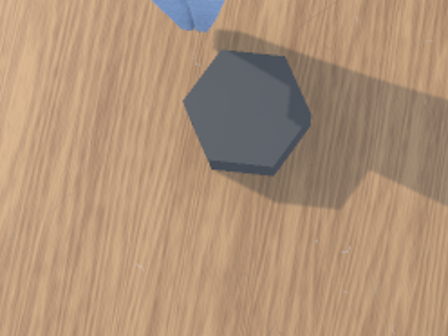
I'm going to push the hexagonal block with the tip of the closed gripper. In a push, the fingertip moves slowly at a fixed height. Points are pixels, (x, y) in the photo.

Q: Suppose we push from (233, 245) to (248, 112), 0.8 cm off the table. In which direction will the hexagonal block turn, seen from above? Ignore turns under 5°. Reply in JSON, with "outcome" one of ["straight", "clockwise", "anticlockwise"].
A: {"outcome": "straight"}
